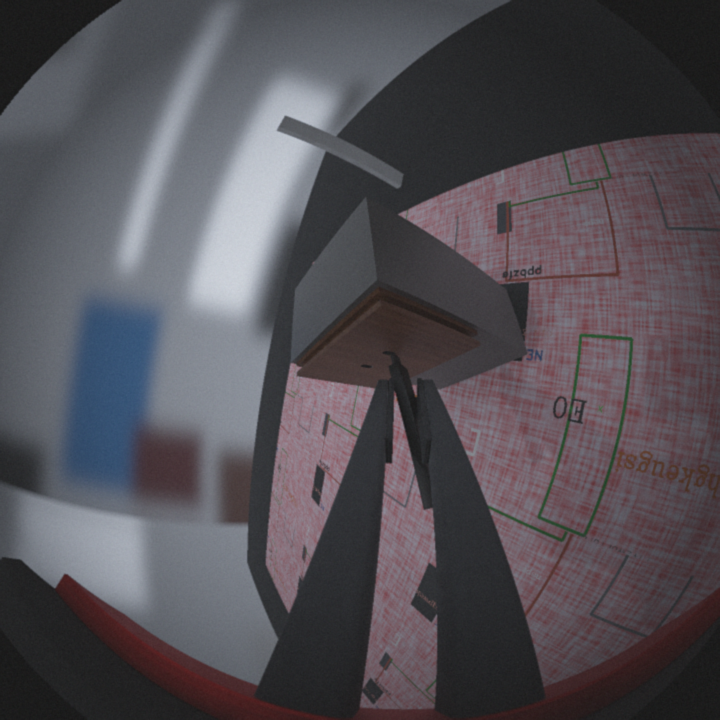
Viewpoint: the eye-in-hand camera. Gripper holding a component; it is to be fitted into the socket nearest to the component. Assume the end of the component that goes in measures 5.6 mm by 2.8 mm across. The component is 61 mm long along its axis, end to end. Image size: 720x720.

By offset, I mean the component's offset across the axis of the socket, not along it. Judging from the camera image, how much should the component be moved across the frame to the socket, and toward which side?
2 mm toward the left

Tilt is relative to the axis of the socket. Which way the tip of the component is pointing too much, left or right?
It points too much to the left.

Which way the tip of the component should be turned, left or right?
It should be turned to the right.

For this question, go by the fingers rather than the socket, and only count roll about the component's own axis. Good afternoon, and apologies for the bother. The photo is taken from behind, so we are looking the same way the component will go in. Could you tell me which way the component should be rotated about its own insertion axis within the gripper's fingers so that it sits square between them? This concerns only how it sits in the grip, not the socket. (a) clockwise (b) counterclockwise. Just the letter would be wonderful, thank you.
a

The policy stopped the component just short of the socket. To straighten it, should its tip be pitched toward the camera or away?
Its tip should be pitched toward the camera.

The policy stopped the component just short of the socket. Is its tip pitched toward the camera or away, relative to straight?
Its tip is pitched away from the camera.

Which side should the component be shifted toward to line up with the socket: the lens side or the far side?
the lens side
